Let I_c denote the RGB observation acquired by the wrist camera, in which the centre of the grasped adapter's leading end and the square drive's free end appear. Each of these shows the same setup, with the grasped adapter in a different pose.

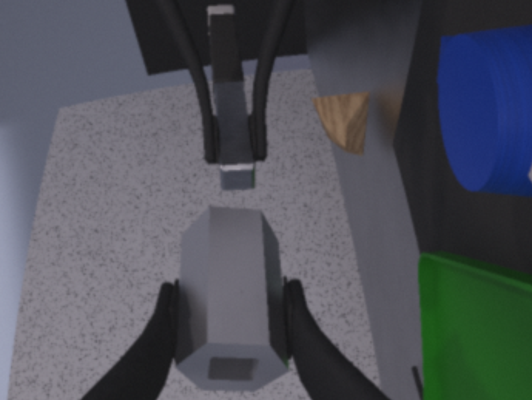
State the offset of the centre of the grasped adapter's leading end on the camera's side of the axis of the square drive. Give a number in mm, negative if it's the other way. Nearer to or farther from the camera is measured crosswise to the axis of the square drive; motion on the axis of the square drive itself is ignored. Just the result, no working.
+1.4
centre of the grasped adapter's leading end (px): (230, 236)
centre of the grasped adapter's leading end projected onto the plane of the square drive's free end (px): (225, 178)

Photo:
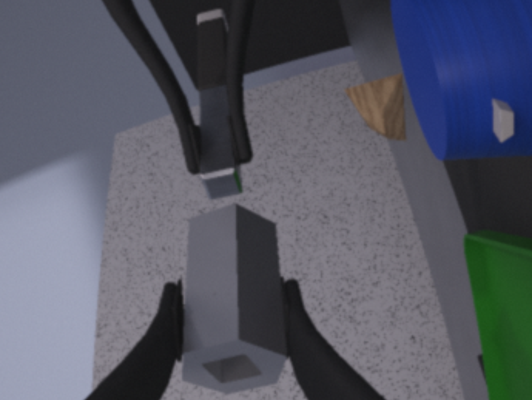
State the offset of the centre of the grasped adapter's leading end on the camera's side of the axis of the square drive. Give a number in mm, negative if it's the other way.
-2.5
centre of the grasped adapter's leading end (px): (230, 236)
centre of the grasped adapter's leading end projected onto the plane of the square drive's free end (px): (227, 191)

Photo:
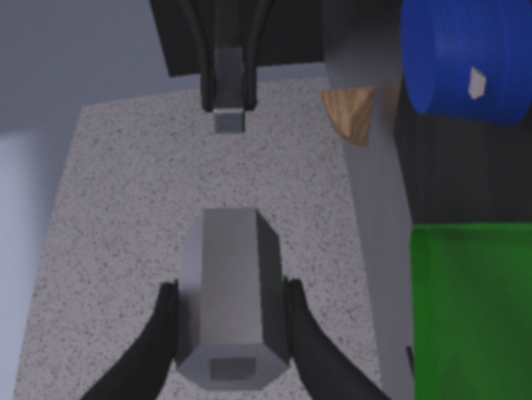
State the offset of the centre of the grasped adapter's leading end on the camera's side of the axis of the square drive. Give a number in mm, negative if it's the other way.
0.0
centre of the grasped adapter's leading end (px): (230, 236)
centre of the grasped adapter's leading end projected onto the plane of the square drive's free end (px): (229, 123)

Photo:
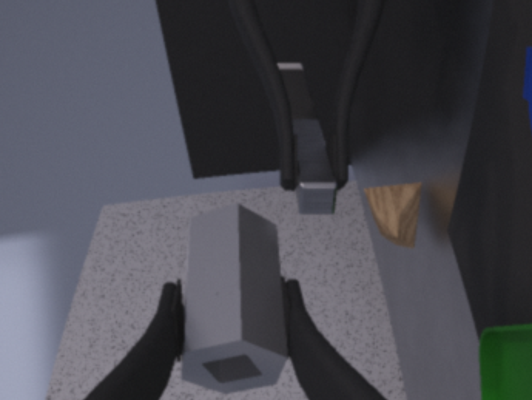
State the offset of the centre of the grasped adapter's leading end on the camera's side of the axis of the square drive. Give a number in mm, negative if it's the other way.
-3.0
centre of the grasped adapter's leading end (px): (230, 236)
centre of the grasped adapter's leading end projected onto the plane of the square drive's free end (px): (231, 215)

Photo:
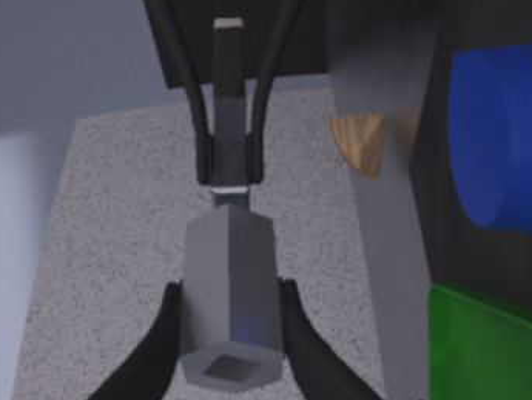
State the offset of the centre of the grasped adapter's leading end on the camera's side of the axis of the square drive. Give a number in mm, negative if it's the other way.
-2.8
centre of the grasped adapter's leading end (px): (230, 236)
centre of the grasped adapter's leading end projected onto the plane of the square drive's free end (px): (230, 209)

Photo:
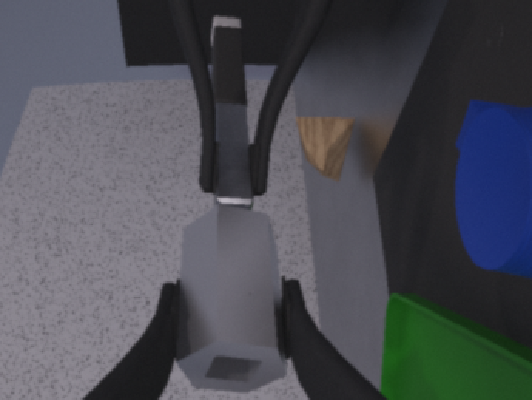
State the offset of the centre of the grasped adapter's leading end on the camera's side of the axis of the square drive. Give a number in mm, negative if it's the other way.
+2.4
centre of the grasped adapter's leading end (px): (230, 236)
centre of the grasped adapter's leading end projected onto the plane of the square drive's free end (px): (229, 209)
